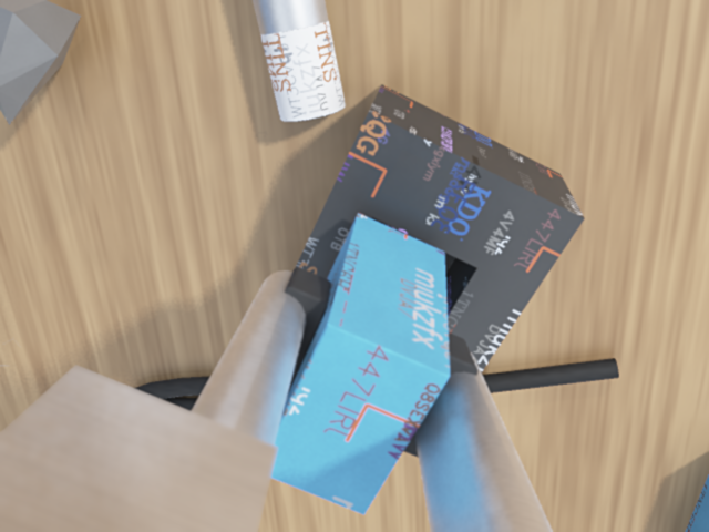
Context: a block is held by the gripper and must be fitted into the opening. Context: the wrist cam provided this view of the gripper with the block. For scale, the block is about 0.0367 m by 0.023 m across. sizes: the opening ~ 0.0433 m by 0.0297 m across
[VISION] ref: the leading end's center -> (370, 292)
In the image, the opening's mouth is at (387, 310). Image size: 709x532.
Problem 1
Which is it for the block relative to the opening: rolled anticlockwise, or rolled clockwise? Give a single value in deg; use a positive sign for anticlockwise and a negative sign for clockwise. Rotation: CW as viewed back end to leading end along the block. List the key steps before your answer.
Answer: Across its leading end, its midline runs from (329, 274) to (411, 310)
Matched to the opening, that would run from (329, 273) to (411, 311)
So it's rolled about 1° anticlockwise
Answer: 1
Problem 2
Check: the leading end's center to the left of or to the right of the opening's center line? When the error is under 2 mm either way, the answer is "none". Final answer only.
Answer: Left
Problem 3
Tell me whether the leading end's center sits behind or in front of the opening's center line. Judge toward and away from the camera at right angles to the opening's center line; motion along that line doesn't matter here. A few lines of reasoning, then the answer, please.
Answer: Leading end at (370, 292), opening at (387, 310)
Gap along the axis ≈ 5.1 mm
Pushed straight in, it lands at (372, 283)
Its miss has a component of 23.1 px toward the viewer
Scale that way ≈ 3.39 px/mm
Offset = 23.1 / 3.39 = 6.8 mm
Answer: In front
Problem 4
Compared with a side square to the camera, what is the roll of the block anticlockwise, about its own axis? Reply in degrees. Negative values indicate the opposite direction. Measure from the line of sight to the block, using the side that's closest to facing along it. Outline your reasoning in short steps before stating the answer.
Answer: Across its leading end, its midline runs from (329, 274) to (411, 310)
Square to the camera, that would run from (326, 284) to (415, 300)
So it's rolled about 15° clockwise
Answer: -15
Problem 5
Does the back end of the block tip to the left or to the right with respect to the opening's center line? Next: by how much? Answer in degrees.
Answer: 1° right
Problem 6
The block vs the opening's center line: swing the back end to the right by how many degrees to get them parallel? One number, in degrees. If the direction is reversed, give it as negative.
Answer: -1
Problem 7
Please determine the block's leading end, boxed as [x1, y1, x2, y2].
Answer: [302, 212, 444, 364]
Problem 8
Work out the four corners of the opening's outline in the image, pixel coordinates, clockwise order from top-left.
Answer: (371, 217), (477, 268), (401, 392), (304, 348)
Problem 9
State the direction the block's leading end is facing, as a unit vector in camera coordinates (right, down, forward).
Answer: [0.09, -0.43, 0.90]
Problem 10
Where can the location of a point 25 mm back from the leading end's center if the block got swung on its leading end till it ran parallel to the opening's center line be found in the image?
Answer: (359, 343)
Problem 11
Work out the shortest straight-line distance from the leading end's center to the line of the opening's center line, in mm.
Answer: 8.5
